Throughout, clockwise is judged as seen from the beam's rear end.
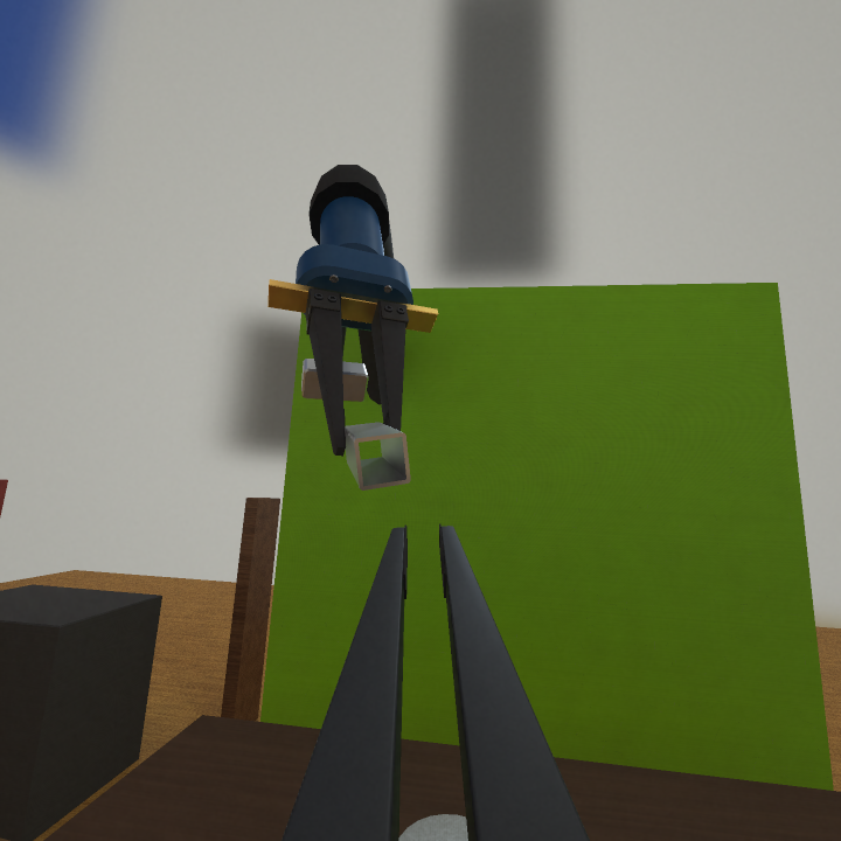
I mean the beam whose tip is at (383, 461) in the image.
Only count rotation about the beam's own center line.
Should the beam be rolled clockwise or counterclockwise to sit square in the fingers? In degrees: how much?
12 degrees counterclockwise
